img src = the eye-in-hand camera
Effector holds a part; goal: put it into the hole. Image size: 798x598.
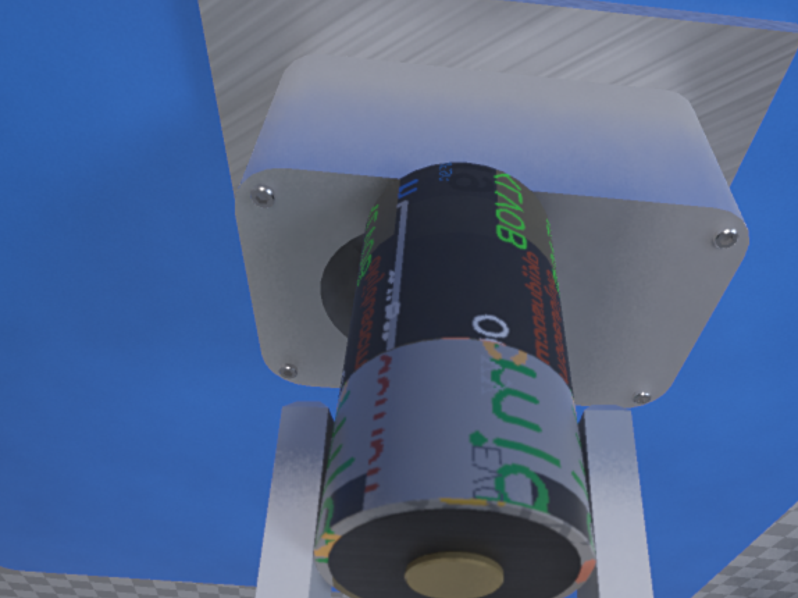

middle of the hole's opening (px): (411, 300)
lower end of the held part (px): (457, 244)
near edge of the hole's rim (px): (412, 225)
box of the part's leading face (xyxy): [365, 160, 550, 311]
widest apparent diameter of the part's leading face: 185 px
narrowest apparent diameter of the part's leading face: 149 px
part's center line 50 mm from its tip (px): (455, 489)
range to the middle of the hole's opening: 13.0 cm
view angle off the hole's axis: 43°
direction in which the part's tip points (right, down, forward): [0.02, -0.77, 0.64]
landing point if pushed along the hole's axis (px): (457, 237)
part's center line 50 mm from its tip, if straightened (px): (455, 489)
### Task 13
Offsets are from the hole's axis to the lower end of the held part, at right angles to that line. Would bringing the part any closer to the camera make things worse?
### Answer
Yes
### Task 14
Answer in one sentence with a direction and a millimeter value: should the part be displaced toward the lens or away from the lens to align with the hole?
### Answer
It should be displaced 15.8 mm away from the lens.
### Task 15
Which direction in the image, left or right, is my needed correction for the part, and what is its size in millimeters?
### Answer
Left, 8.2 mm
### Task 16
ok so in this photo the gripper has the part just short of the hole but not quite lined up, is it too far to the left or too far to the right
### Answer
too far to the right
